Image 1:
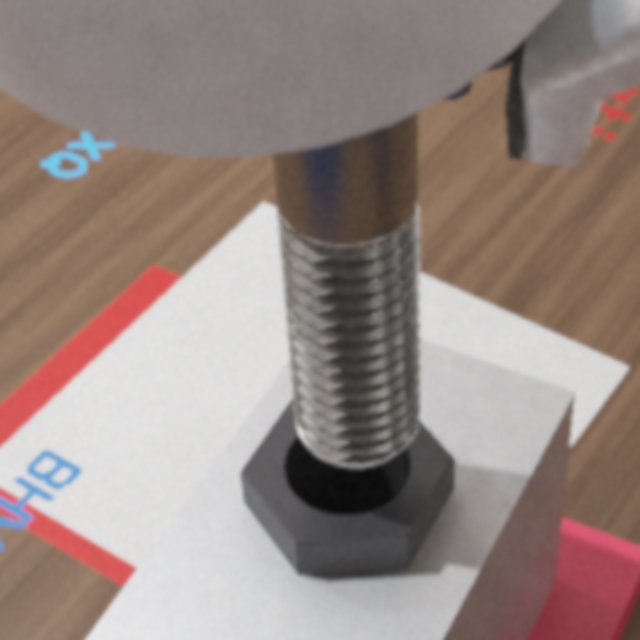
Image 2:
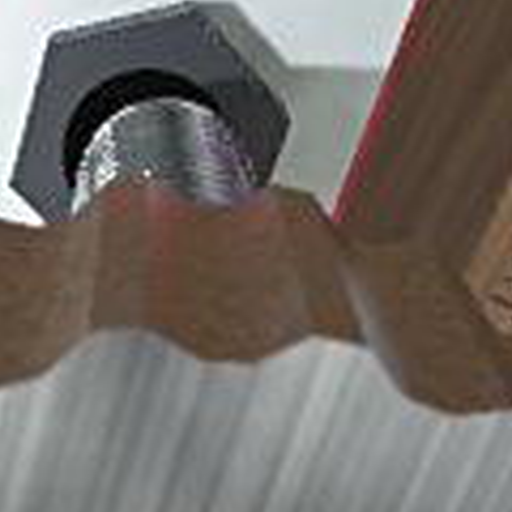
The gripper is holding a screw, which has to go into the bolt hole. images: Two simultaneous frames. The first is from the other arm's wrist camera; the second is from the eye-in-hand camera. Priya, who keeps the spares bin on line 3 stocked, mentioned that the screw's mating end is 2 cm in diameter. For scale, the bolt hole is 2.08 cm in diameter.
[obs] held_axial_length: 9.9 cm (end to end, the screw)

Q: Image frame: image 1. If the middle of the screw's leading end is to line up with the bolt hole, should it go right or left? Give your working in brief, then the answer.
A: Tip at [358, 421], bolt hole at [347, 464]
Gap along the axis ≈ 11.2 mm
Pushed straight in, it lands at [360, 465]
Its miss has a component of 12.5 px right
Scale that way ≈ 6.15 px/mm
Offset = 12.5 / 6.15 = 2.0 mm
Final answer: Left
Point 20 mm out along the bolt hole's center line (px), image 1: [343, 382]
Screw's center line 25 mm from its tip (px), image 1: [352, 310]
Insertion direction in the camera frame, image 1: [0.01, 0.72, 0.70]
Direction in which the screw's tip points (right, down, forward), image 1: [0.01, 0.72, 0.70]
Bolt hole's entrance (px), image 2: [147, 155]
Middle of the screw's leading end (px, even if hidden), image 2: [165, 183]
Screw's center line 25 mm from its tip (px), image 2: [167, 258]
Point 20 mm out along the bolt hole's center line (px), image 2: [146, 206]
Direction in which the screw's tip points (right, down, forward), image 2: [0.02, -0.46, 0.89]
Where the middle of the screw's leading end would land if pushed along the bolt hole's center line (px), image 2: [164, 156]
